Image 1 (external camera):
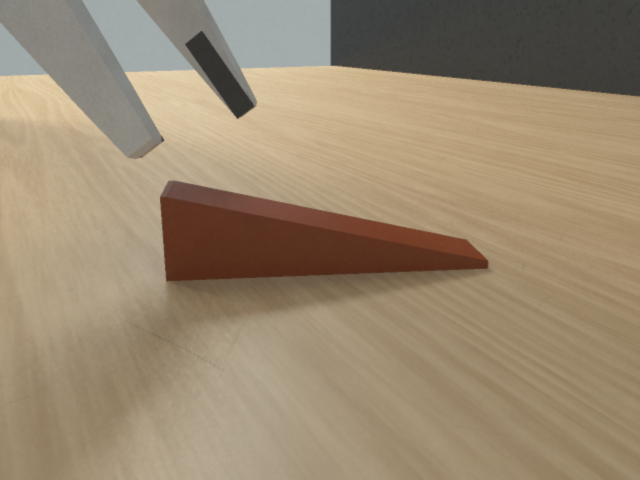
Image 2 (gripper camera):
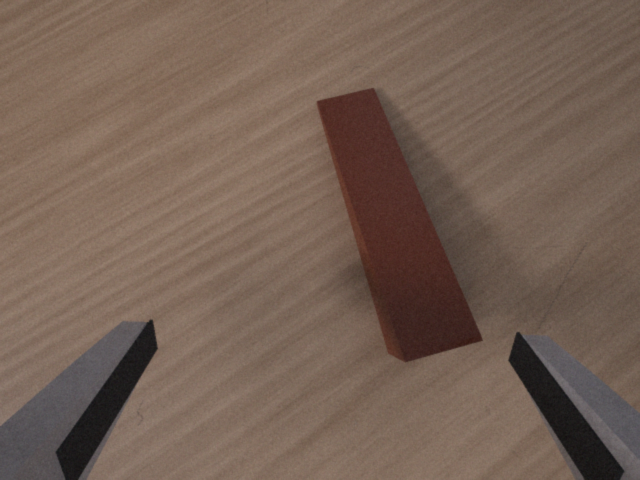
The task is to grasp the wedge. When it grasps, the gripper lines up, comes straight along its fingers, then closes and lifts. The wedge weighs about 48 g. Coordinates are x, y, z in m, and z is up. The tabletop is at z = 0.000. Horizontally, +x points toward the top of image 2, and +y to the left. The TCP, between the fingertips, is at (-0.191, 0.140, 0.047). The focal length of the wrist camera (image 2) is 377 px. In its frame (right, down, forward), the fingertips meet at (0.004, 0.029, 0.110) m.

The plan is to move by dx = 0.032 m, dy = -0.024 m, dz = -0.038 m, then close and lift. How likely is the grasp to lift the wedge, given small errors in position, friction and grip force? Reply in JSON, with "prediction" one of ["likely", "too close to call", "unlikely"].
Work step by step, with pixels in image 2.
Open fingertips: (261, 247) and (515, 256)
Their height above the table: 0.009 m
Way in: clear.
The fingers overlap it by 0.026 m from their tips.
Width at the pads: 0.033 m
Once gripped, the pads press on it head-on.
Weight: about 48 g
Center of mass: (395, 243)
The pads can hold that.
Answer: {"prediction": "likely"}

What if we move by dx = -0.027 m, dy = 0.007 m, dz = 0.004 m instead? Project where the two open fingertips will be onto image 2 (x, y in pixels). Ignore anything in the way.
(114, 437) and (504, 450)

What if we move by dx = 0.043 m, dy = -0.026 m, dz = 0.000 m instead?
(249, 191) and (579, 203)

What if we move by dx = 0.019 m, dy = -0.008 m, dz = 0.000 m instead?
(188, 269) and (532, 281)
